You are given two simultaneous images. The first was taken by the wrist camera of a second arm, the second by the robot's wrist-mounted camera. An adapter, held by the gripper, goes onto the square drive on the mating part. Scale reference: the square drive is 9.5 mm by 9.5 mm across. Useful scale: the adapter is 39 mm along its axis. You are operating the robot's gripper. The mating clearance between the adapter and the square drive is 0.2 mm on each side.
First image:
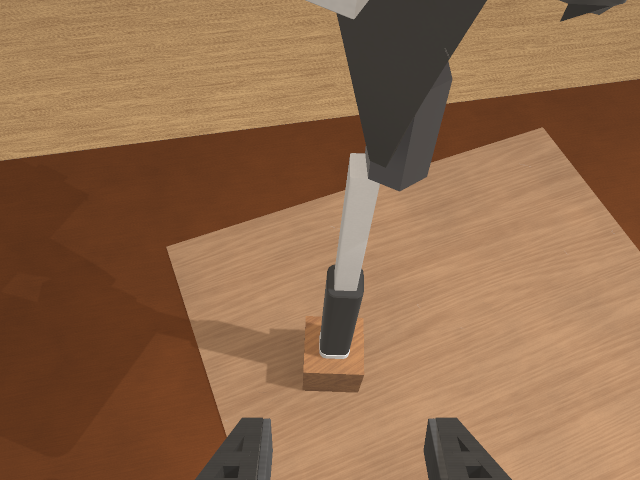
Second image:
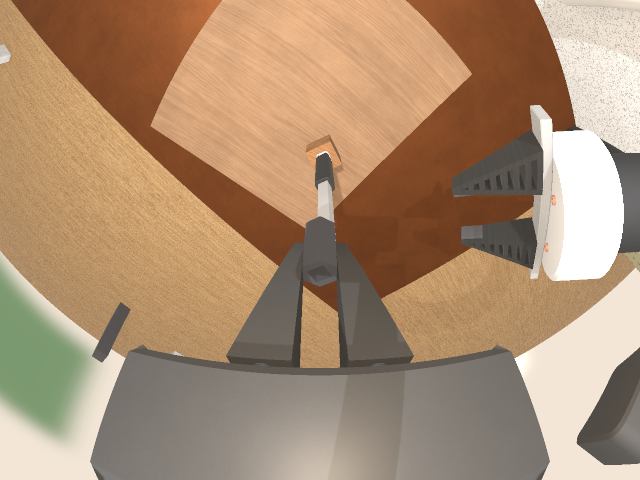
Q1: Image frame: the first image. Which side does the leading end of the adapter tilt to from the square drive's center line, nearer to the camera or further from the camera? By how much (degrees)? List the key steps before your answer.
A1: If it were straight, the adapter would be seen about 39° from end-on
It's seen about 40° from end-on
Its back end leans 40 - 39 = 1° further from the camera, so its leading end points nearer to the camera
Answer: nearer, 1 degree
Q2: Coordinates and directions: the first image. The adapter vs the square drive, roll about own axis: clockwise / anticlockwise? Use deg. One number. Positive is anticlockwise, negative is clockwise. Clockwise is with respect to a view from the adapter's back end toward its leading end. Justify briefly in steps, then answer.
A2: Across its leading end, its midline runs from (366, 166) to (424, 164)
Matched to the square drive, that would run from (366, 164) to (424, 165)
So it's rolled about 4° anticlockwise
Answer: 4
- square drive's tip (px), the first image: (365, 165)
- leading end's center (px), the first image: (395, 165)
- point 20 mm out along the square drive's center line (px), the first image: (373, 120)
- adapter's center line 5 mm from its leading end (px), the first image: (397, 154)
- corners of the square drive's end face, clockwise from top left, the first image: (350, 152), (380, 154), (381, 179), (350, 177)
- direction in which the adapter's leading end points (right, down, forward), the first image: [0.00, 0.53, 0.85]
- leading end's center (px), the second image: (320, 229)
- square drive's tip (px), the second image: (326, 238)
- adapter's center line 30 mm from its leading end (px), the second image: (319, 262)
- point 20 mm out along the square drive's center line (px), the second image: (327, 258)
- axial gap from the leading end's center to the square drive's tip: 0.8 mm
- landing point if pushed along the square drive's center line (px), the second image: (320, 228)
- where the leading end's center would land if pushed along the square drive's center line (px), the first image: (395, 166)
